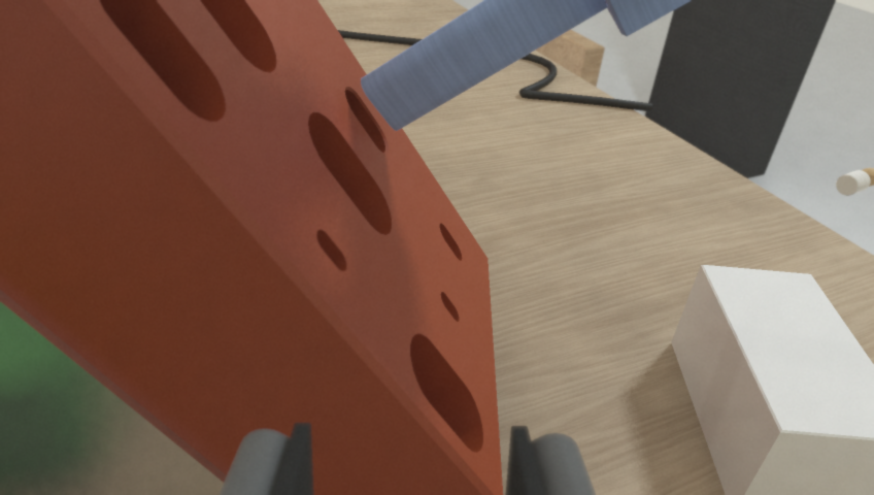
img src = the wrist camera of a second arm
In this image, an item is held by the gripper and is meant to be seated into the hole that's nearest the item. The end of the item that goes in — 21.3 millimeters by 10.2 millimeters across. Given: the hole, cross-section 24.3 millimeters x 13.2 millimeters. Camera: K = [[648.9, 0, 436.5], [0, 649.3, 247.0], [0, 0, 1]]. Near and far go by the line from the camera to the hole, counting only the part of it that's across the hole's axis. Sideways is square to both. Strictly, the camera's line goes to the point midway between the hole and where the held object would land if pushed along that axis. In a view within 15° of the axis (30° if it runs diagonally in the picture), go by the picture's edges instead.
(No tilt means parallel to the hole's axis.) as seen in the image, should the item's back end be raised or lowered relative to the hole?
it should be lowered.
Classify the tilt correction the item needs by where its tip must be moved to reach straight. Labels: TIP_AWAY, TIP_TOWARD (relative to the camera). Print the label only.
TIP_TOWARD
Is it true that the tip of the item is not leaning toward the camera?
Yes
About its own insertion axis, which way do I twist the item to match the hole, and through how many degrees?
Clockwise, through 6 degrees.
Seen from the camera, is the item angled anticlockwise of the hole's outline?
Yes
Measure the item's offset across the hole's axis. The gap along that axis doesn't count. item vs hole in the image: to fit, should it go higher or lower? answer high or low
low
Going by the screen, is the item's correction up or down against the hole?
The correction is down on the screen.
